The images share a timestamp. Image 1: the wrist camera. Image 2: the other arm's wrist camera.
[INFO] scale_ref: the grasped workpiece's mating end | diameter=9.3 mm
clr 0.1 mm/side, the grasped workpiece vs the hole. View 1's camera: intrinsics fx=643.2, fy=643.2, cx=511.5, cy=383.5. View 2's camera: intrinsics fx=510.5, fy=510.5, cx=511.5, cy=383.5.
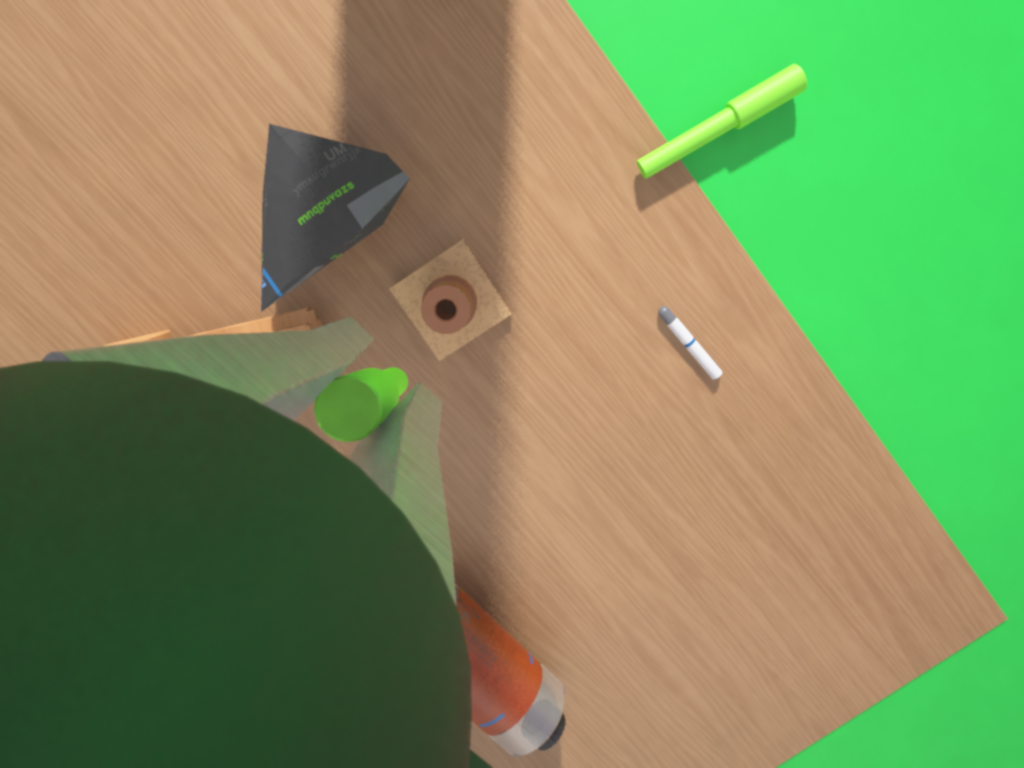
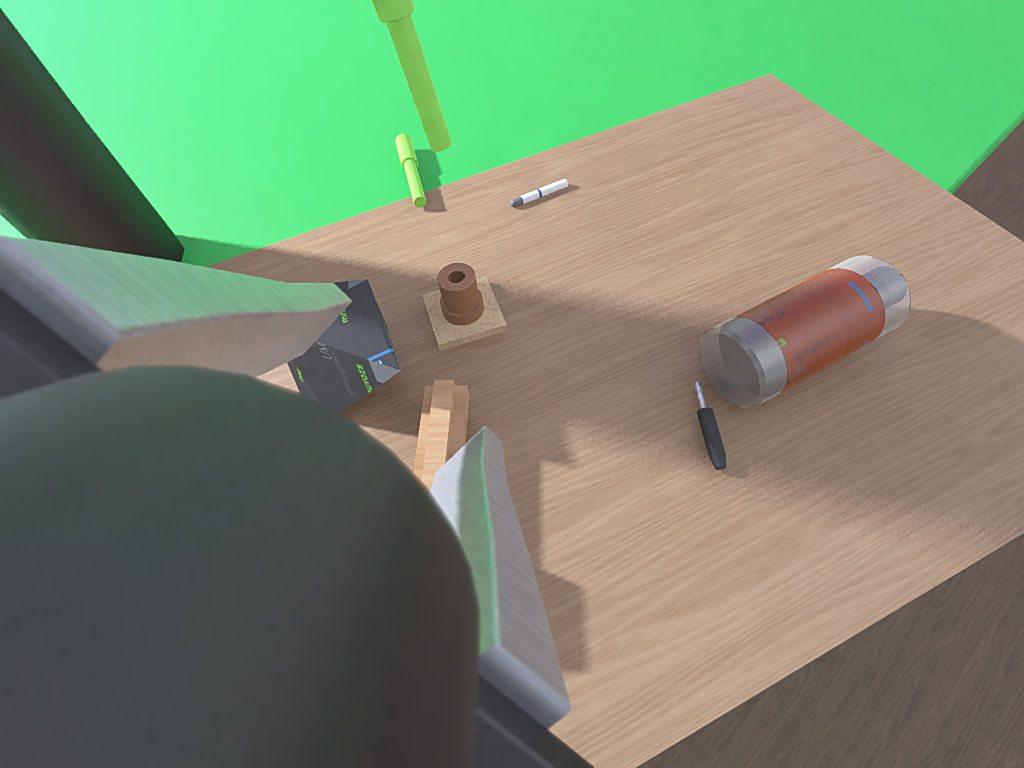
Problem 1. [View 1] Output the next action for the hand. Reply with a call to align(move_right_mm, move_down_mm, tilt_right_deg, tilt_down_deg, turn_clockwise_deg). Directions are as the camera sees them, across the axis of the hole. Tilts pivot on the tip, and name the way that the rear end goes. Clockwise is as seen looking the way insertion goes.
align(9.6, -10.9, -3, 10, 0)
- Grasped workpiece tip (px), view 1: (393, 381)
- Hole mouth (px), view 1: (445, 309)
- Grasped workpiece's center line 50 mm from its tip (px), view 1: (370, 395)
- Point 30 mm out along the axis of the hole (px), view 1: (439, 319)
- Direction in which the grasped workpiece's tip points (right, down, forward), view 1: [-0.07, -0.07, 0.99]
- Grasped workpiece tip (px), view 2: (441, 145)
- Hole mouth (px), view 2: (456, 276)
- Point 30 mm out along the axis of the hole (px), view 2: (447, 236)
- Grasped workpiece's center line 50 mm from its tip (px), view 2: (394, 7)
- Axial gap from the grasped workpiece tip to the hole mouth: 89.4 mm
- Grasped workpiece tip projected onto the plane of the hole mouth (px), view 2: (469, 291)
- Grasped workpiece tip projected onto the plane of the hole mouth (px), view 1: (425, 333)

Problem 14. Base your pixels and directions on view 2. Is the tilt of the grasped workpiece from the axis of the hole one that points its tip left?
No

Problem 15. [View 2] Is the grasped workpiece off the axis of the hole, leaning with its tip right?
Yes
